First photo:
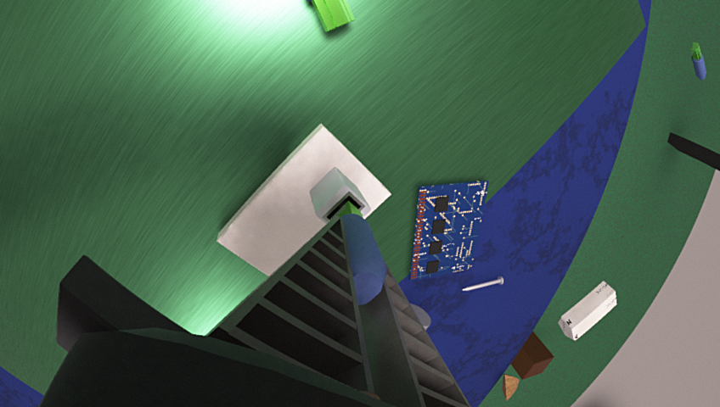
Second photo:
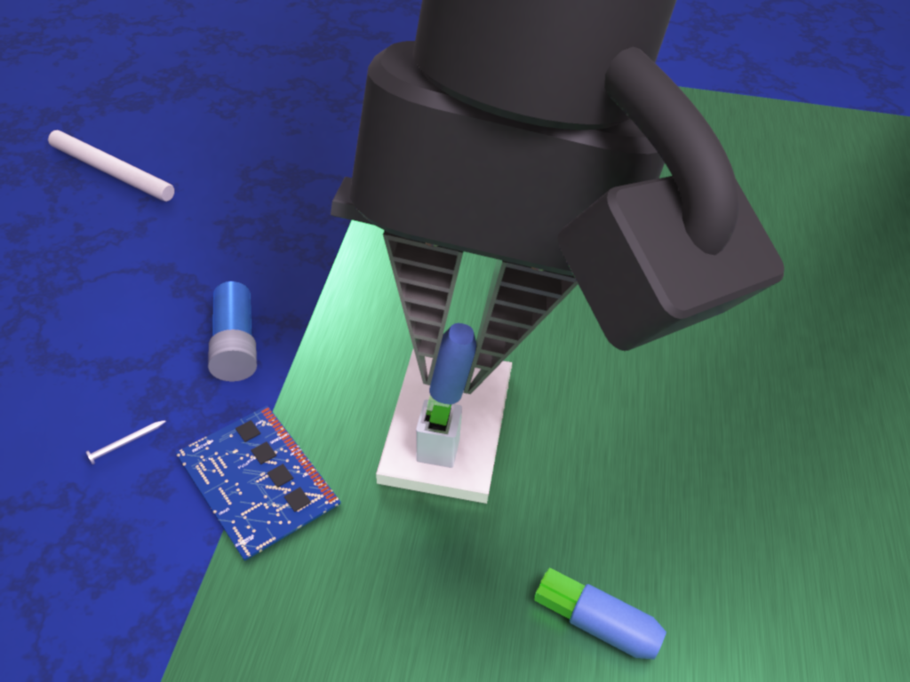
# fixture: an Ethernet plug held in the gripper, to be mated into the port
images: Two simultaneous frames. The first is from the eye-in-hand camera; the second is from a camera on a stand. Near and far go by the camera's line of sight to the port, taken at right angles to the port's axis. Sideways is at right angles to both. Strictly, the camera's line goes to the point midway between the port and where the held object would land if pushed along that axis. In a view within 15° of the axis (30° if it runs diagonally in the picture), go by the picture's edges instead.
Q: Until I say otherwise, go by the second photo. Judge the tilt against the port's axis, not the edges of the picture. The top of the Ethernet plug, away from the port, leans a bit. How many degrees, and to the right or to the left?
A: 8° to the right
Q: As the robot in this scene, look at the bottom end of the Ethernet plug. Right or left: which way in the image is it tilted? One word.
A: left
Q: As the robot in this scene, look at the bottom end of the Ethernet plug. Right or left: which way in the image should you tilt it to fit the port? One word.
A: right
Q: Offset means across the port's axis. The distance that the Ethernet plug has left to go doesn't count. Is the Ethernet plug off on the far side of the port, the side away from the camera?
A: Yes
